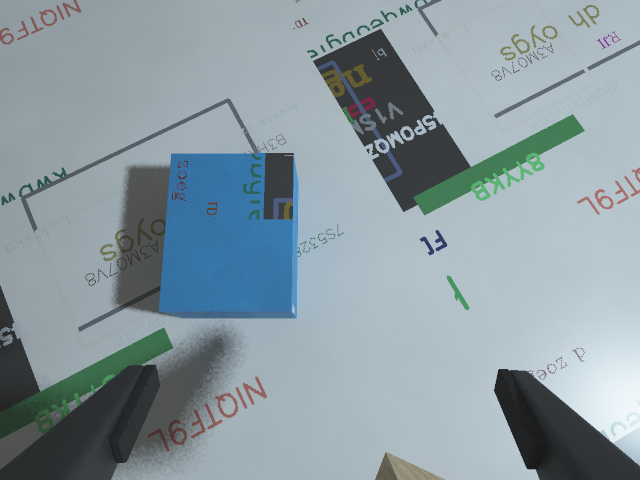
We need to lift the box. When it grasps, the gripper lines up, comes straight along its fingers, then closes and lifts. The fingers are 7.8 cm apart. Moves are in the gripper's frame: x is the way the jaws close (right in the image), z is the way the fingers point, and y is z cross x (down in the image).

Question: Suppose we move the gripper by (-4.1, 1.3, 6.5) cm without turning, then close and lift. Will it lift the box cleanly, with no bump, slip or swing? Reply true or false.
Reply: false

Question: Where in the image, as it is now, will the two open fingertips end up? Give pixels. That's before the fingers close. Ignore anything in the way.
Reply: (107, 278) and (321, 280)

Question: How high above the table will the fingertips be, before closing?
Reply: 3.9 cm
